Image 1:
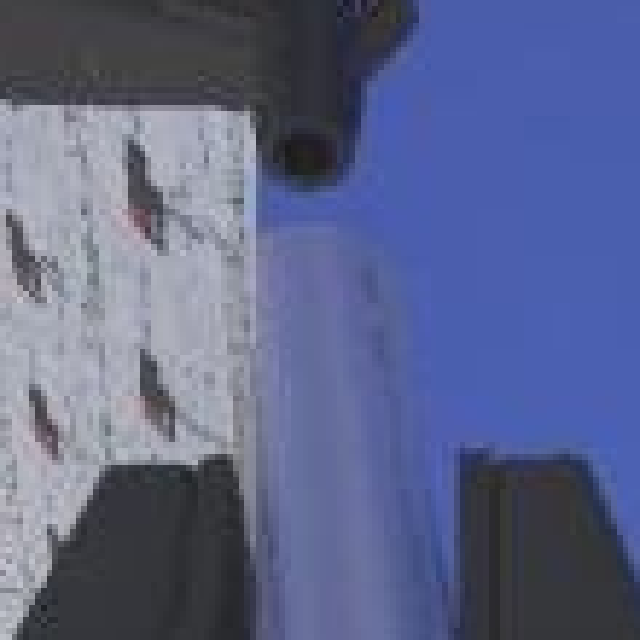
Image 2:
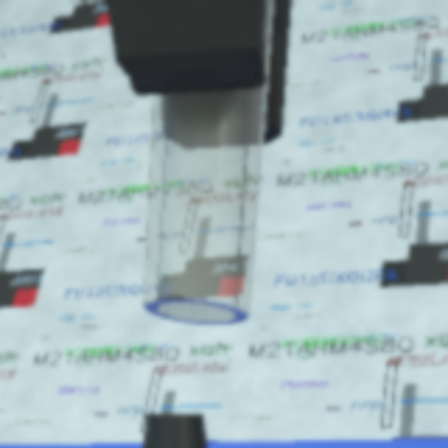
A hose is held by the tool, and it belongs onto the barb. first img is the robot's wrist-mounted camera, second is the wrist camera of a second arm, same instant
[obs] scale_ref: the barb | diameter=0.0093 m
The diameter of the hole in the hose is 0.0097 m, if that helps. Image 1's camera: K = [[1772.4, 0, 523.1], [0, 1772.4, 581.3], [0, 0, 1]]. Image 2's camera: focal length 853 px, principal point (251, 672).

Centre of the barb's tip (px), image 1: (306, 154)
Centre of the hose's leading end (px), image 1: (307, 286)
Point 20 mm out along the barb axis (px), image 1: (305, 337)
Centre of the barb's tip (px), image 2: (175, 413)
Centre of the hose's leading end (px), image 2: (196, 313)
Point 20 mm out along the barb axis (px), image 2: (173, 238)
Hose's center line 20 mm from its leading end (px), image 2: (207, 132)
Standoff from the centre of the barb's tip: 11.7 mm
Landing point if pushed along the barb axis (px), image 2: (196, 413)
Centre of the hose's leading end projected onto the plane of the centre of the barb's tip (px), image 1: (307, 183)
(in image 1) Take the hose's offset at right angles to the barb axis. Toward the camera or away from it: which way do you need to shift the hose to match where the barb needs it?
Toward
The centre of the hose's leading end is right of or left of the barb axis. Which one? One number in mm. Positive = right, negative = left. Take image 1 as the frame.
0.1
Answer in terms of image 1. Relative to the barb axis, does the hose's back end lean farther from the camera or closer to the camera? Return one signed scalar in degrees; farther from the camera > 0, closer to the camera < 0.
3
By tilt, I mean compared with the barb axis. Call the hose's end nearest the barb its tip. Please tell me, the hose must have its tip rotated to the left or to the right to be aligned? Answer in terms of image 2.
To the right.
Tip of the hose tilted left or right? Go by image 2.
Left
